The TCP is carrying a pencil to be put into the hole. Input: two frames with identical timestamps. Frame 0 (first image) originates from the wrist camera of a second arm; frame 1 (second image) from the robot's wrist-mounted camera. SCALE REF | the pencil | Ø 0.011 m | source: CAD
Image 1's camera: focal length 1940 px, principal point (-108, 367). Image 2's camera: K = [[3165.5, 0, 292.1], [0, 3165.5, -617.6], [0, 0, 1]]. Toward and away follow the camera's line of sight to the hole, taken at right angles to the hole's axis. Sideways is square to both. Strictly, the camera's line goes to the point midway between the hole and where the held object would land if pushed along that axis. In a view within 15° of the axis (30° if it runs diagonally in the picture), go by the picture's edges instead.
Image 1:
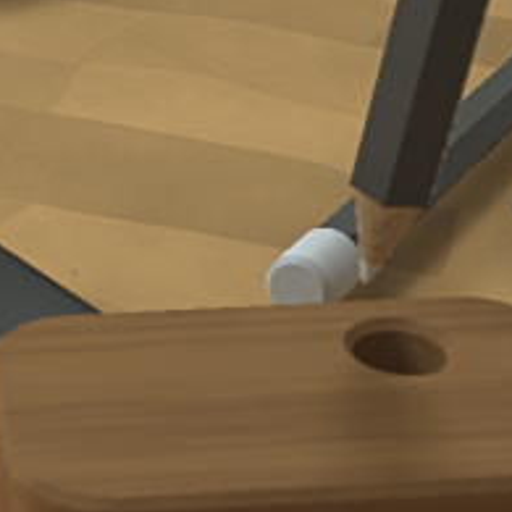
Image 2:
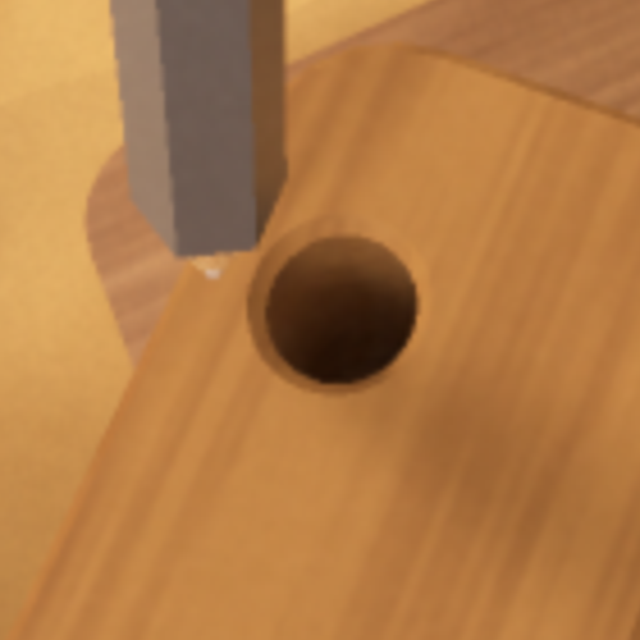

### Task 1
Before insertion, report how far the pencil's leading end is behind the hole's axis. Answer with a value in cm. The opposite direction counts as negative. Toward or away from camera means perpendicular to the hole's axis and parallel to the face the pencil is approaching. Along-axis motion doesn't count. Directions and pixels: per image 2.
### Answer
+0.45

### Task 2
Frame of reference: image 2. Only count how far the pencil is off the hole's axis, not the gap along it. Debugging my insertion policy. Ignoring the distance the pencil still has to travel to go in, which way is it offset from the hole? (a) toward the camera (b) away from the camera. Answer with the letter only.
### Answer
b

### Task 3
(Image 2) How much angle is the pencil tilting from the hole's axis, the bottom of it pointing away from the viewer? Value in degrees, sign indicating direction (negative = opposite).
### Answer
+4

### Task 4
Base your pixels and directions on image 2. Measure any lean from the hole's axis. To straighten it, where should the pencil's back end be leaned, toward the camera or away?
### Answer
It should be leaned away from the camera.

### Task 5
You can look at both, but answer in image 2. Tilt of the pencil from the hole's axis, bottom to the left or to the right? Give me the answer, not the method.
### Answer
Left

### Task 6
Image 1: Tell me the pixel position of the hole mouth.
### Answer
(400, 345)

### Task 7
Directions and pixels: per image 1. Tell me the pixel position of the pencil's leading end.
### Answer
(366, 280)

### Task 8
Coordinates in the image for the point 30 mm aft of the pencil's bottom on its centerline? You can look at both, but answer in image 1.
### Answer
(423, 74)

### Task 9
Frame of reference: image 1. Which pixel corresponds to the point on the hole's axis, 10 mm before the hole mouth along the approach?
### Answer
(411, 274)

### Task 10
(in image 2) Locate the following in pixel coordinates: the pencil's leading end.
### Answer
(213, 270)

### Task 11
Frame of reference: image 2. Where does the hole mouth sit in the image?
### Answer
(339, 302)

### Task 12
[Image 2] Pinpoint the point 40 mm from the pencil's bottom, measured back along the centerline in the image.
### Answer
(199, 28)

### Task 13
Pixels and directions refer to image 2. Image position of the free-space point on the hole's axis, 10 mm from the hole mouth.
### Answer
(316, 249)

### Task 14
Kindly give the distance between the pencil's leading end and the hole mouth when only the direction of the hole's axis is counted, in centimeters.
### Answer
0.48 cm

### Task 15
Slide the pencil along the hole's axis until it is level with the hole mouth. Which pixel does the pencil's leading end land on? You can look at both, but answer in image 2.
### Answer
(226, 294)

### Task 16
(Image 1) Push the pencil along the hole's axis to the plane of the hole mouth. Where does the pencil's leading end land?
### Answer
(361, 313)

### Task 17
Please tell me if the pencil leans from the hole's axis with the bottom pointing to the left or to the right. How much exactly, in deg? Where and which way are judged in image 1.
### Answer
Left, 6 deg

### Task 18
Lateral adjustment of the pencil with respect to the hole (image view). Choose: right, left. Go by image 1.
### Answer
Right

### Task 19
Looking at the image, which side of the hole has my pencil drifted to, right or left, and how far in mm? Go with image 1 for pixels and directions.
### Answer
Left, 5.2 mm
